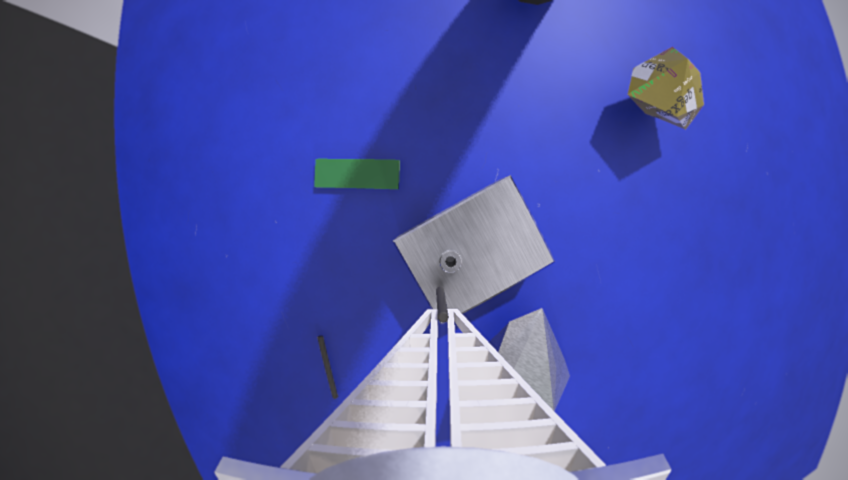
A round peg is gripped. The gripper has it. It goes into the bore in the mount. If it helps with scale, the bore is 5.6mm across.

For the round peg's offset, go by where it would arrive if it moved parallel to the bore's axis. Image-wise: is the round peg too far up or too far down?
Too far down

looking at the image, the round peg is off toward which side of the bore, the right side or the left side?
the left side

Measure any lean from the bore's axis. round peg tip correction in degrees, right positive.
2
